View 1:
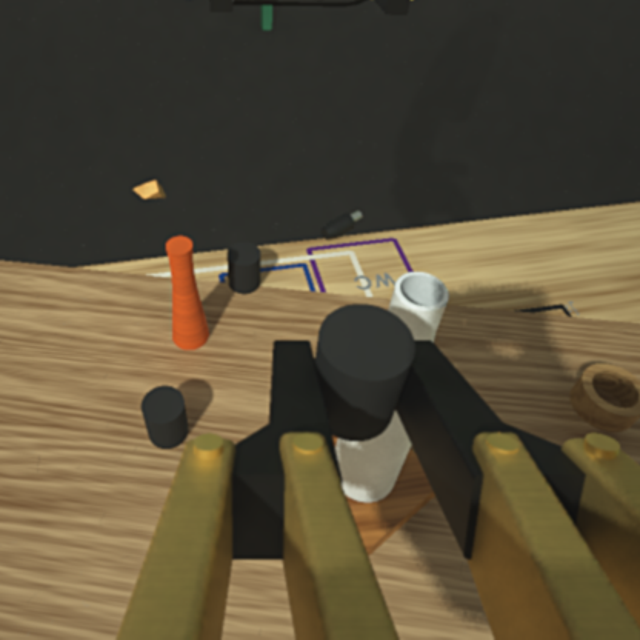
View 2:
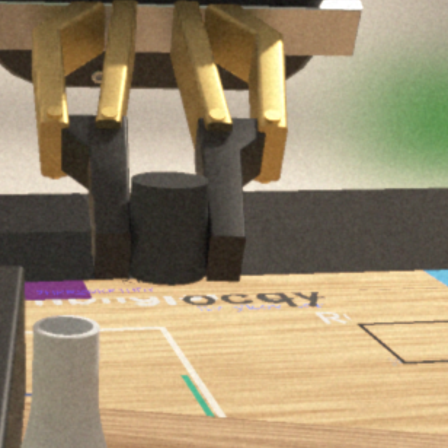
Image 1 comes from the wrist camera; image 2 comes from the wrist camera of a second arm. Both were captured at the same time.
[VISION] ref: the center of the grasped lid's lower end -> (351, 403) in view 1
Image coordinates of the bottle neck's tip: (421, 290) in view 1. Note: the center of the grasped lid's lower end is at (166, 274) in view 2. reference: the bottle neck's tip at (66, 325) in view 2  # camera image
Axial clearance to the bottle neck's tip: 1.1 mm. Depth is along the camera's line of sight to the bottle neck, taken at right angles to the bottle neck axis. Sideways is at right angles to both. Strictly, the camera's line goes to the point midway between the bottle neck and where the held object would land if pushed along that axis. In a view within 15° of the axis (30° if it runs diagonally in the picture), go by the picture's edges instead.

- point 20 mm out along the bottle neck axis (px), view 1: (439, 237)
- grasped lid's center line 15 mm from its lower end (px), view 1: (359, 366)
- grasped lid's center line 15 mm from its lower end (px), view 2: (168, 216)
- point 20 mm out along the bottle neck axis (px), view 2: (67, 237)
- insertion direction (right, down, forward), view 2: [-0.02, 0.99, 0.16]
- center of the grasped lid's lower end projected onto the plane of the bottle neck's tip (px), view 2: (166, 278)
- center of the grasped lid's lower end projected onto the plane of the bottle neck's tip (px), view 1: (350, 406)
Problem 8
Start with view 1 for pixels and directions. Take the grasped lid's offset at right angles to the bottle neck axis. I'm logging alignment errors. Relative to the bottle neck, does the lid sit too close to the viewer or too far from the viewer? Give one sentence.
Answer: It sits too close to the viewer.
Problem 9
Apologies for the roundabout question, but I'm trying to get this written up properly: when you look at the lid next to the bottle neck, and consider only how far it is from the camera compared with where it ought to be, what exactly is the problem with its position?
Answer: It's too close to the camera
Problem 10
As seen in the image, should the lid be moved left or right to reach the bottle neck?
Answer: Right
